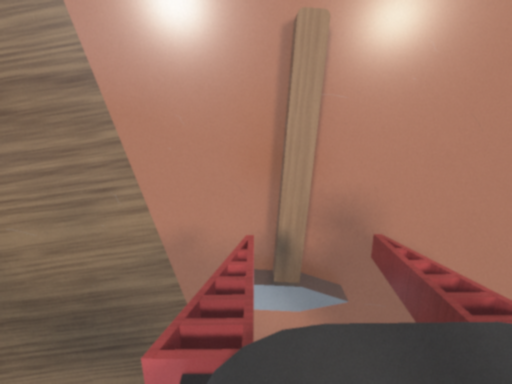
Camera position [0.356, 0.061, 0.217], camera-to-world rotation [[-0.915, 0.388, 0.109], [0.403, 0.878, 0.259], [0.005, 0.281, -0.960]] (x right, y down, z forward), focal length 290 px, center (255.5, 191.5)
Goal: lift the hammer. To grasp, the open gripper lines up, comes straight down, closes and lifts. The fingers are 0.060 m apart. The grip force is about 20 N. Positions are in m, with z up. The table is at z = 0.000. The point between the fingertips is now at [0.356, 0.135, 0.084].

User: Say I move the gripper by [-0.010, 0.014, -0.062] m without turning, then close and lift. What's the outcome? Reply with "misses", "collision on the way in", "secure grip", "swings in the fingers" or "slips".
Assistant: misses

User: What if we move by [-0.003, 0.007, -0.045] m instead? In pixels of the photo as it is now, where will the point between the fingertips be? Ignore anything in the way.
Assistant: [307, 221]

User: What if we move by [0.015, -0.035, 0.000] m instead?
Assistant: [257, 197]

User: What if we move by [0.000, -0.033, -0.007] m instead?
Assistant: [287, 184]

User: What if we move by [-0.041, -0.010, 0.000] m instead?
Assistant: [385, 197]

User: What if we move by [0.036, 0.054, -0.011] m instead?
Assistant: [285, 332]

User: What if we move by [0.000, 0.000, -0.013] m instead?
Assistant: [308, 235]

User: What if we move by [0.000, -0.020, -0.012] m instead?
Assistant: [295, 204]

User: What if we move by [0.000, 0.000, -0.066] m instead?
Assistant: [295, 204]
